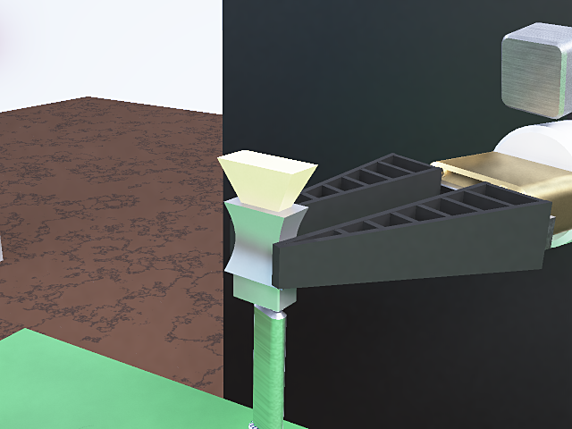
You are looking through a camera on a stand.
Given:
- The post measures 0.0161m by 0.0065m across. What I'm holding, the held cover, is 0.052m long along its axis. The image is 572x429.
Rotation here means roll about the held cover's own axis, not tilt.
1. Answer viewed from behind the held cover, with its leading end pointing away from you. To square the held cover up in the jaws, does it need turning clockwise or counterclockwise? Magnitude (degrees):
19 degrees clockwise

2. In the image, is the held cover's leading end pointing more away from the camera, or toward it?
Away
